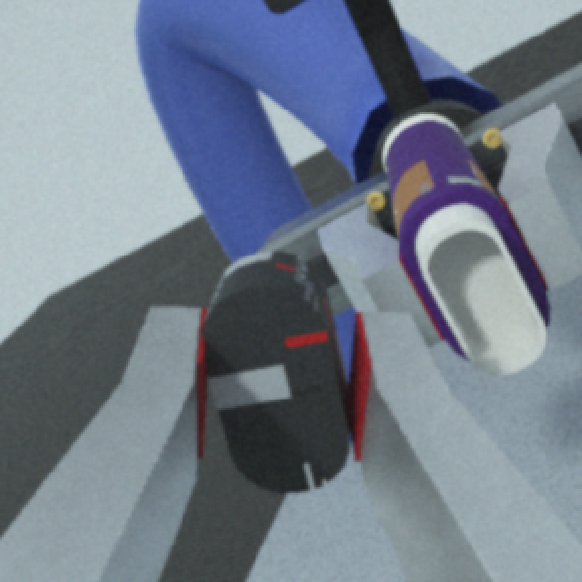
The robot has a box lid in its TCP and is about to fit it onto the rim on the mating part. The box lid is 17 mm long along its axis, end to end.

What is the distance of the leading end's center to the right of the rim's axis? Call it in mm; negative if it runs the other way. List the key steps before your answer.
Leading end at [283, 349], rim at [484, 300]
Gap along the axis ≈ 12.1 mm
Pushed straight on, it lands at [287, 321]
Its miss has a component of 197.2 px to the left
Scale that way ≈ 5.98 px/mm
Offset = 197.2 / 5.98 = 33.0 mm
So: -33.0
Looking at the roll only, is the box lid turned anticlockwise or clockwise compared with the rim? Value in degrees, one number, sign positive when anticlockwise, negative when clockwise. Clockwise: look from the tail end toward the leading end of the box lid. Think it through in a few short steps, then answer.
Across its leading end, its midline runs from [229, 359] to [338, 339]
Matched to the rim, that would run from [235, 373] to [333, 324]
So it's rolled about 17° clockwise
So: -17
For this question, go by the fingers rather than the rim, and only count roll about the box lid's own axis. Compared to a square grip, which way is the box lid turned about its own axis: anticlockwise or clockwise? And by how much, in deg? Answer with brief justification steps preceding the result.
Across its leading end, its midline runs from [229, 359] to [338, 339]
Square in the fingers, that would run from [227, 346] to [339, 352]
So it's rolled about 15° anticlockwise
So: 15° anticlockwise
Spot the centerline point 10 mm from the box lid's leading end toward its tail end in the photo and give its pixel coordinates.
[279, 375]
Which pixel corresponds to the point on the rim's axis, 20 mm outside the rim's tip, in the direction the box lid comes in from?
[502, 347]
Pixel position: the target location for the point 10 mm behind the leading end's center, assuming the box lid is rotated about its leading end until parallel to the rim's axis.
[279, 375]
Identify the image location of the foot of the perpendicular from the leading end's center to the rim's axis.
[494, 327]
